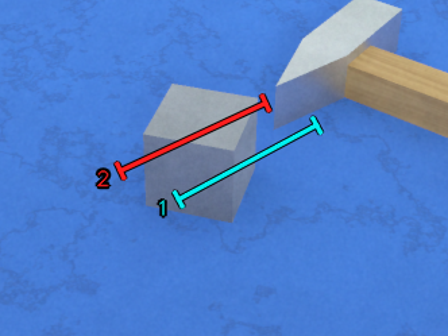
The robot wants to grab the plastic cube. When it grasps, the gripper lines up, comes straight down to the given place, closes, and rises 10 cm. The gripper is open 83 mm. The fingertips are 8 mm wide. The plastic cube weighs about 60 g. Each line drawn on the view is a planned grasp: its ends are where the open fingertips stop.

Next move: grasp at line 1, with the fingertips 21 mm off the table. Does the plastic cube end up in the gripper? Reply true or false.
false
